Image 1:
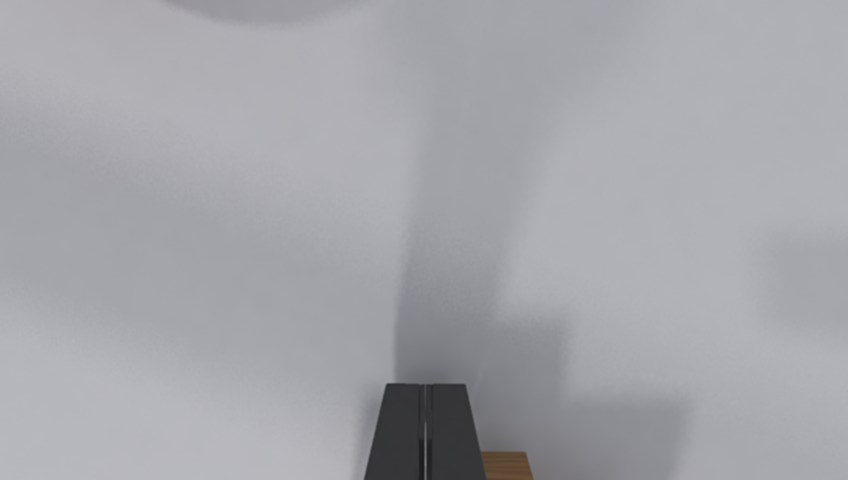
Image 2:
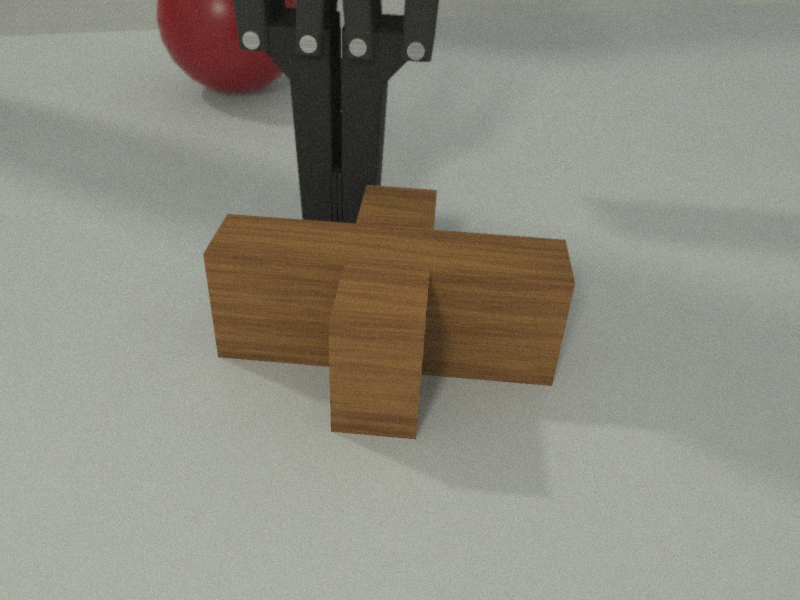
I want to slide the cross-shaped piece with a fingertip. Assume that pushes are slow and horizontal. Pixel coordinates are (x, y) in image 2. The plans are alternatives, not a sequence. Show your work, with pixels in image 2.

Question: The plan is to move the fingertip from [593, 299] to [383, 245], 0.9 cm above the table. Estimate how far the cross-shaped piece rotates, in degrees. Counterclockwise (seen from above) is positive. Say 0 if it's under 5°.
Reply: Center of mass: [388, 299]
Looking along the push, its line passes 3.4 cm right of the center of mass.
Pushing on the right turns it counterclockwise.
Answer: 52

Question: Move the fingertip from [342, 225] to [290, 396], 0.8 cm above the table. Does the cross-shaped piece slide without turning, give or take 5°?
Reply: Center of mass: [388, 299]
Looking along the push, its line passes 2.0 cm right of the center of mass.
Pushing on the right turns it counterclockwise.
Answer: No

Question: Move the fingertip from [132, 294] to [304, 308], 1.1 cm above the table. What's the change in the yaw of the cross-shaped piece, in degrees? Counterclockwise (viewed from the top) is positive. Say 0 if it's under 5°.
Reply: Center of mass: [388, 299]
Looking along the push, its line passes 0.1 cm right of the center of mass.
That leaves almost no lever to turn it.
Answer: 0

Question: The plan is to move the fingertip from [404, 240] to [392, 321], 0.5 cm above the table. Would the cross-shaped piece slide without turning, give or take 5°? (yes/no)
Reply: Center of mass: [388, 299]
Looking along the push, its line passes 0.1 cm left of the center of mass.
That leaves almost no lever to turn it.
Answer: yes

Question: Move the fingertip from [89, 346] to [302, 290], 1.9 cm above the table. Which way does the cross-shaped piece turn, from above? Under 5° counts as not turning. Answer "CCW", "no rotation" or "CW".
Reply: Center of mass: [388, 299]
Looking along the push, its line passes 0.9 cm left of the center of mass.
Pushing on the left turns it clockwise.
Answer: CW

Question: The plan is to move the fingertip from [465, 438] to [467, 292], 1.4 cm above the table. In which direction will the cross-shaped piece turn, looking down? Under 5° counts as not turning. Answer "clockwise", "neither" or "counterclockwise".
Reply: Center of mass: [388, 299]
Looking along the push, its line passes 2.0 cm right of the center of mass.
Pushing on the right turns it counterclockwise.
Answer: counterclockwise
